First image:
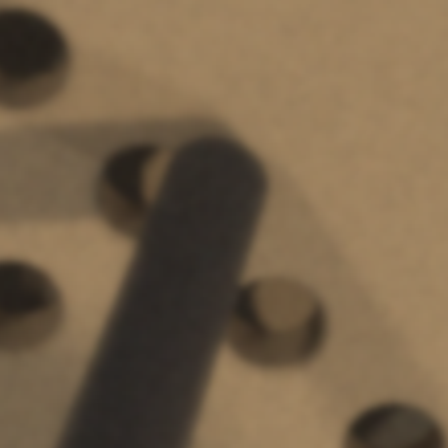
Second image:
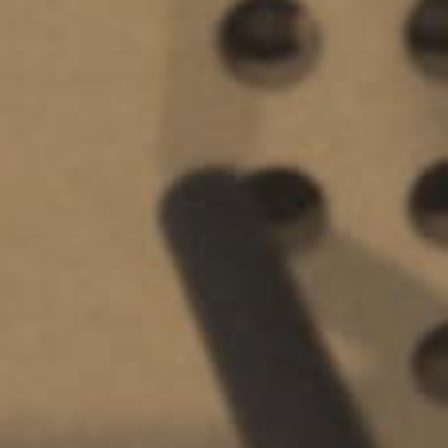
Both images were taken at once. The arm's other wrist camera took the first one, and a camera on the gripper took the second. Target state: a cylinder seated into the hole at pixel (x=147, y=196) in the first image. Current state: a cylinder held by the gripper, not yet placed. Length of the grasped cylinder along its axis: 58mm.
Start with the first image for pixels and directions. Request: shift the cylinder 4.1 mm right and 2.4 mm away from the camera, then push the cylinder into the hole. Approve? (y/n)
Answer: No. That move goes the wrong way. Swing the cylinder's back end 7° right and 6° toward the camera, pivoting on its tip. Shift the cylinder 4.1 mm left and 2.4 mm away from the camera. Then push it straight in.
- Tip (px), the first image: (216, 182)
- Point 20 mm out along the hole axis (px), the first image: (127, 340)
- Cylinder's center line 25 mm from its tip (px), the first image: (136, 411)
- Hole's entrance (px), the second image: (278, 214)
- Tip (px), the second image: (206, 212)
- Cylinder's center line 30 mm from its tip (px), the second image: (302, 434)
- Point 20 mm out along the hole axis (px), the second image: (286, 348)
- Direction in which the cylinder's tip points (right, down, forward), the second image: [-0.27, -0.38, 0.88]
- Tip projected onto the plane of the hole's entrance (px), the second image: (206, 198)
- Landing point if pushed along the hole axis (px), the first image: (217, 167)
